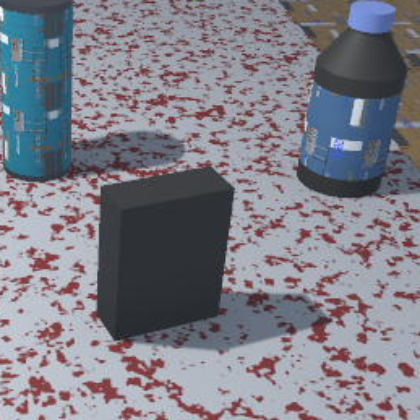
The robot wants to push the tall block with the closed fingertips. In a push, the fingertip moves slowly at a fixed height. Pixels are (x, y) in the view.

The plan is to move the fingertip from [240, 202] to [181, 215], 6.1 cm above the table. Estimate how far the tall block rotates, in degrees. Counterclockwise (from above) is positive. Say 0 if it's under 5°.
17
